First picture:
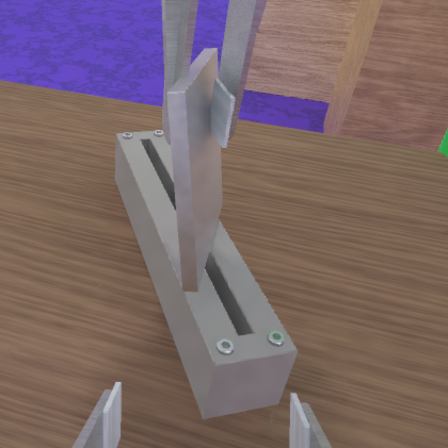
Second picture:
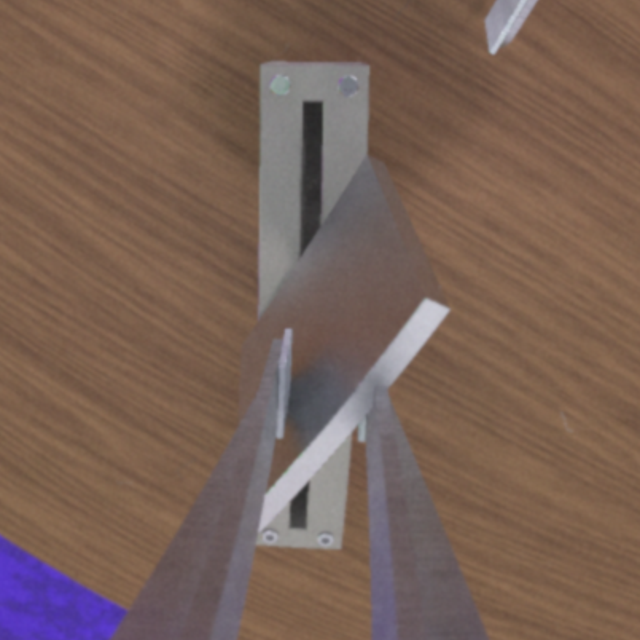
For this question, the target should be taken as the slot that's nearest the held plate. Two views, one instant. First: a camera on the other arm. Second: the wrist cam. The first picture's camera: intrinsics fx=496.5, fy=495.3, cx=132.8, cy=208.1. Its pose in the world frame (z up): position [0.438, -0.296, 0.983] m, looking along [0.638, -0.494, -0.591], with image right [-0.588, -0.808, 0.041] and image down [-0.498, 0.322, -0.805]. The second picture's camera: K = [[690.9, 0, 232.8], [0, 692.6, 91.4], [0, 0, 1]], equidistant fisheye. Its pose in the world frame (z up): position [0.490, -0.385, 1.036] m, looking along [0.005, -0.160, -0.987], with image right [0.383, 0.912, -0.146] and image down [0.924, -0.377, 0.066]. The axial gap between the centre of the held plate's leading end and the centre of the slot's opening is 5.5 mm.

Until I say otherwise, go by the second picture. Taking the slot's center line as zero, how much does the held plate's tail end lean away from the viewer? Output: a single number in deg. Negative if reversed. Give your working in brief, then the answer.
If it were straight, the held plate would be seen about 18° from end-on
It's seen about 29° from end-on
Its tail end leans 29 - 18 = 11° away from the viewer, so its leading end points toward the viewer
Answer: 11

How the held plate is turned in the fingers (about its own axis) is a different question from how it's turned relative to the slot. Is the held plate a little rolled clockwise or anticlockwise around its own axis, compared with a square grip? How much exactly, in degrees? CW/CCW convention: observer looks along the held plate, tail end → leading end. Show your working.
Across its leading end, its midline runs from (300, 256) to (317, 264)
Square in the fingers, that would run from (299, 261) to (319, 260)
So it's rolled about 30° clockwise
Answer: clockwise, 30°

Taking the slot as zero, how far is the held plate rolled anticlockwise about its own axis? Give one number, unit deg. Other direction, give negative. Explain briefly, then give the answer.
Across its leading end, its midline runs from (300, 256) to (317, 264)
Matched to the slot, that would run from (299, 260) to (319, 260)
So it's rolled about 29° clockwise
Answer: -29

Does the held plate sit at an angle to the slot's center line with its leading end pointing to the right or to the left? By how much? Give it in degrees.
left, 7°

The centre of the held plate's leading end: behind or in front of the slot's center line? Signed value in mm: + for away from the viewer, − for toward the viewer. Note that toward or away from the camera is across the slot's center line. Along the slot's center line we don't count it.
8.7

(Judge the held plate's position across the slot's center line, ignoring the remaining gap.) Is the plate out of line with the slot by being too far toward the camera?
No
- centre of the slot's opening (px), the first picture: (211, 266)
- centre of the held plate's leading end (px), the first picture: (205, 241)
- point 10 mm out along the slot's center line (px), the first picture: (214, 247)
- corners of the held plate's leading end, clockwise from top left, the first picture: (211, 203), (222, 203), (198, 292), (182, 291)
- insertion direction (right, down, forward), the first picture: [-0.04, 0.81, 0.59]
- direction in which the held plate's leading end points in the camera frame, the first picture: [0.11, 0.89, 0.44]
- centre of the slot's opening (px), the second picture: (310, 224)
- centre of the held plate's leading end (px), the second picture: (309, 260)
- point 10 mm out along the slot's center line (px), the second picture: (309, 234)
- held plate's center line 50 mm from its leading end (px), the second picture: (324, 376)
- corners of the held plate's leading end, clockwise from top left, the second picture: (366, 153), (384, 162), (257, 352), (241, 345)
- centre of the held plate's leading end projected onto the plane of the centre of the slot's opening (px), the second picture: (310, 254)
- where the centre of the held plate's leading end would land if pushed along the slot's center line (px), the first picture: (203, 251)
